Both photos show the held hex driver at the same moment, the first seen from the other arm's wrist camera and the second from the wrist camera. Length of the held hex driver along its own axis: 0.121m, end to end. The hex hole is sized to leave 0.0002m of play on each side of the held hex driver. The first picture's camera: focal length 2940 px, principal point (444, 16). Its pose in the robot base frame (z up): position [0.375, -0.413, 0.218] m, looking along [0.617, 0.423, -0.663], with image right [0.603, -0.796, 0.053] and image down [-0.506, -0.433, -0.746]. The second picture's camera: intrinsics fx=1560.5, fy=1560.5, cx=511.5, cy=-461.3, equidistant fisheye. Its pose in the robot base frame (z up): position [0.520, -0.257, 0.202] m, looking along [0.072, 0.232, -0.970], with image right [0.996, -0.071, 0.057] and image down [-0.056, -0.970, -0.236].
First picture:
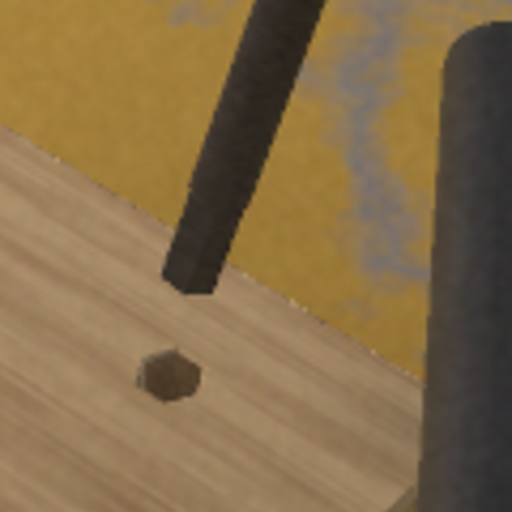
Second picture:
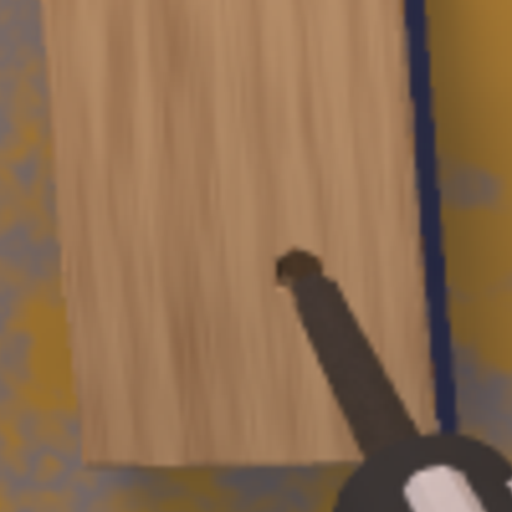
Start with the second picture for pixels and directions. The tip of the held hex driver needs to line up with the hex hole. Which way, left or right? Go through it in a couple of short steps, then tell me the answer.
Tip at (314, 293), hex hole at (299, 273)
Gap along the axis ≈ 10.4 mm
Pushed straight in, it lands at (320, 271)
Its miss has a component of 21.1 px right
Scale that way ≈ 8.73 px/mm
Offset = 21.1 / 8.73 = 2.4 mm
Final answer: Left
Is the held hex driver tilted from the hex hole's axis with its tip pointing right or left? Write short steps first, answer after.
Tip at (314, 293)
30 mm back along its center line: (373, 410)
If it were straight, that would be at (292, 370)
The difference has a component of 79.8 px right
At about 11.15 px/mm, that's 79.8 / 11.15 = 7.2 mm
Its tail end leans asin(7.2 / 30) = 14° that way, so its tip points left
Final answer: Left
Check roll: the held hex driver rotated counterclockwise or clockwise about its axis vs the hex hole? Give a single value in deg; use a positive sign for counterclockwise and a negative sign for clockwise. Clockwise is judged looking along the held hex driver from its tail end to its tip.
1
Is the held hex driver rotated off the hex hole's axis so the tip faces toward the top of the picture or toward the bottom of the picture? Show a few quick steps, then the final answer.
Tip at (314, 293)
30 mm back along its center line: (373, 410)
If it were straight, that would be at (292, 370)
The difference has a component of 41.8 px toward the bottom of the picture
At about 10.14 px/mm, that's 41.8 / 10.14 = 4.1 mm
Its tail end leans asin(4.1 / 30) = 8° that way, so its tip points toward the top of the picture
Final answer: Up
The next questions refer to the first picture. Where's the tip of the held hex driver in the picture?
(188, 277)
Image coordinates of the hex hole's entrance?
(171, 375)
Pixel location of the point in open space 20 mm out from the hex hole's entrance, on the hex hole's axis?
(169, 214)
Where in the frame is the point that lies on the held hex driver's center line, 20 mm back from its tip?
(252, 102)
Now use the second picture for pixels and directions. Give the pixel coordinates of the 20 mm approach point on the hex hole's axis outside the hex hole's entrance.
(284, 316)
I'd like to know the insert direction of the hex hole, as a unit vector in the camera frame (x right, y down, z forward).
[-0.06, 0.24, 0.97]
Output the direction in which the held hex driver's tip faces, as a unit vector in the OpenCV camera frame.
[-0.29, 0.09, 0.95]
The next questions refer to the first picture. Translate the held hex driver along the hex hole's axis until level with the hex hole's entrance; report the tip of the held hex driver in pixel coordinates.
(189, 359)
